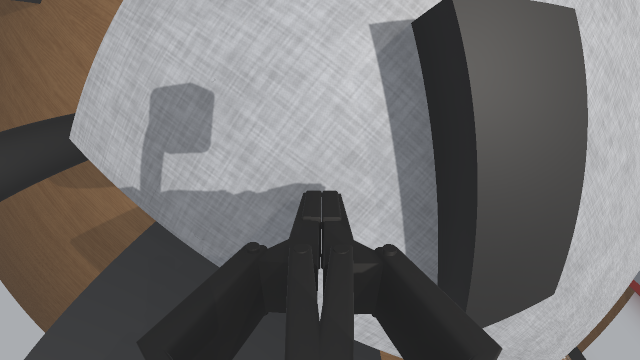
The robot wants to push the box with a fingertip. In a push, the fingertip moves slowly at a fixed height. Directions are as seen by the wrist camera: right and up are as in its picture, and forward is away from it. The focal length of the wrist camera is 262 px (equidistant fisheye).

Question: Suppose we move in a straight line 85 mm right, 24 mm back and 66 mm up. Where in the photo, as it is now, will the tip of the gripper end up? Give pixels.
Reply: (488, 83)

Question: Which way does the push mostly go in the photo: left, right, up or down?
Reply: right

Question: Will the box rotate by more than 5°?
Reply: Yes.

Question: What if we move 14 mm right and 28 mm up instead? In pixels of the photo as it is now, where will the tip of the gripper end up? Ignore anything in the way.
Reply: (349, 158)

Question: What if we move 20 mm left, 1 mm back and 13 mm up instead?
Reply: (281, 187)

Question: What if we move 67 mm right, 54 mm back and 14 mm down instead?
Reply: (502, 264)

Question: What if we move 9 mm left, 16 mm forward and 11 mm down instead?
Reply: (306, 229)

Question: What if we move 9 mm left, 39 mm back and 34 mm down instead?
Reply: (298, 311)
